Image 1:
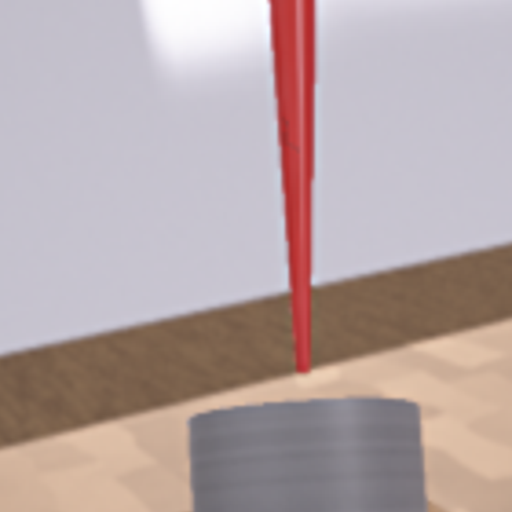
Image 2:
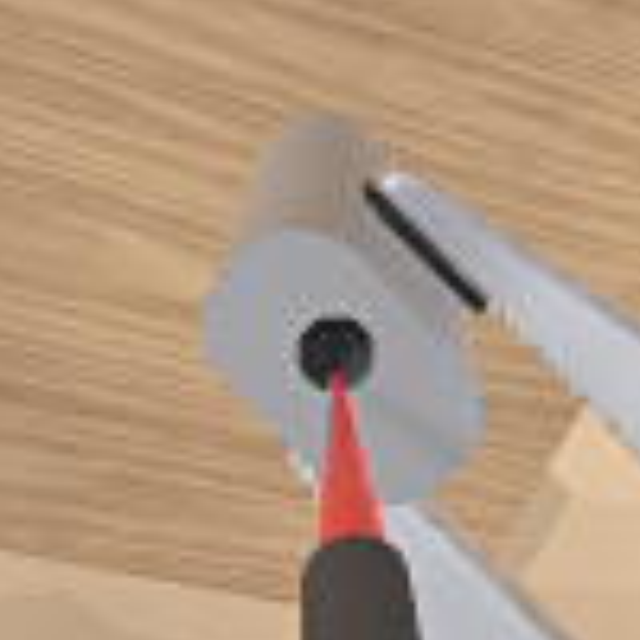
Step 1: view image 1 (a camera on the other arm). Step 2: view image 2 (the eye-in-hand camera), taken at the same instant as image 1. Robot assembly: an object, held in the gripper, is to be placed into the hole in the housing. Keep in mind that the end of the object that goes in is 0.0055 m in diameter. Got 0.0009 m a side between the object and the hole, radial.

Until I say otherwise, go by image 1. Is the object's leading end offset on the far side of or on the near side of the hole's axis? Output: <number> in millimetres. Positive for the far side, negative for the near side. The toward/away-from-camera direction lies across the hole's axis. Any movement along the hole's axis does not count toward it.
-1.0
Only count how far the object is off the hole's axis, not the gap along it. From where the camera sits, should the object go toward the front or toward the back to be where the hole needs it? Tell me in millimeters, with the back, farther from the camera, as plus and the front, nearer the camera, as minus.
+1.0 mm
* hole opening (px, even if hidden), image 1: x=317, y=424
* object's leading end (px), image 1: x=303, y=373
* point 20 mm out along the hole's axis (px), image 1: x=301, y=186
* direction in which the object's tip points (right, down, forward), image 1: [0.03, 1.00, -0.06]
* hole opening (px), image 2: x=335, y=353
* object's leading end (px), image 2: x=335, y=380
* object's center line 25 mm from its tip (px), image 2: x=344, y=472
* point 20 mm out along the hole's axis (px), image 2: x=329, y=420
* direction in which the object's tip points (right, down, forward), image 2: [-0.05, -0.19, 0.98]
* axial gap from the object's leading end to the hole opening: 4.1 mm
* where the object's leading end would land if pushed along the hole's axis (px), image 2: x=336, y=368
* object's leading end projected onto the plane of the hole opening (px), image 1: x=306, y=423
